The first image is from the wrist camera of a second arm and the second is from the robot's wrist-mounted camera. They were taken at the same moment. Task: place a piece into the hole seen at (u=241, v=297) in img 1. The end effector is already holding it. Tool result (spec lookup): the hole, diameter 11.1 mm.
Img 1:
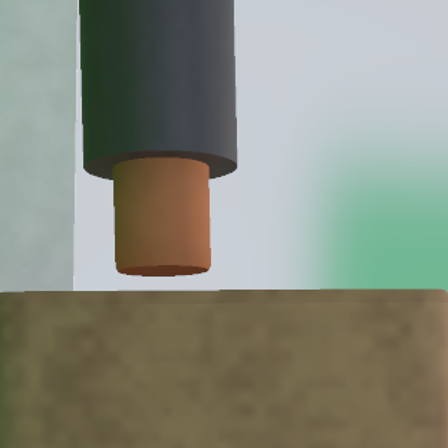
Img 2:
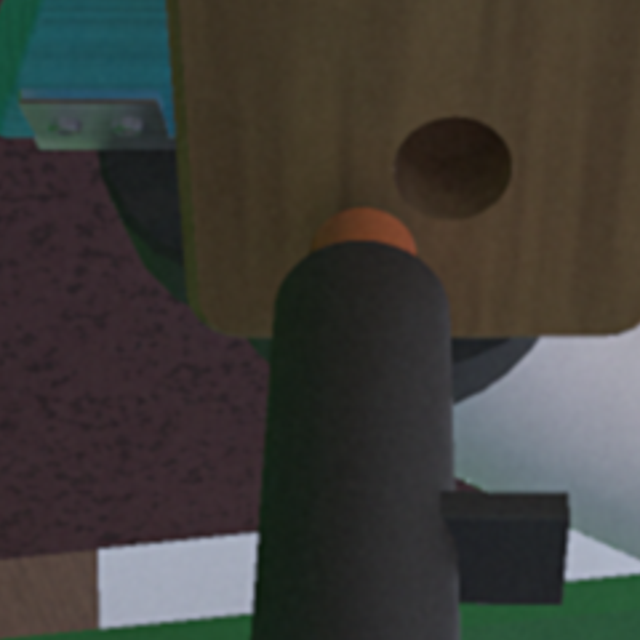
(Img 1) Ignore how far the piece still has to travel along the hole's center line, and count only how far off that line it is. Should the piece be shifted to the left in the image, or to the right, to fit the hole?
It should be shifted to the right.
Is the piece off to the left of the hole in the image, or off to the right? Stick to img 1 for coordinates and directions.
It's off to the left.
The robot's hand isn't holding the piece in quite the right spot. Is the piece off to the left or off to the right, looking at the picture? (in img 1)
It's off to the left.
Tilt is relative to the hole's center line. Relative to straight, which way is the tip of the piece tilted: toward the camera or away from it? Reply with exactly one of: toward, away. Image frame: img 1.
toward
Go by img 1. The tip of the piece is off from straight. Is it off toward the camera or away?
toward
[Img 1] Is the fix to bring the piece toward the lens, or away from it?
Away from the lens, 7.2 mm.
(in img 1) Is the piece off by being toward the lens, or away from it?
Toward the lens, 7.2 mm.
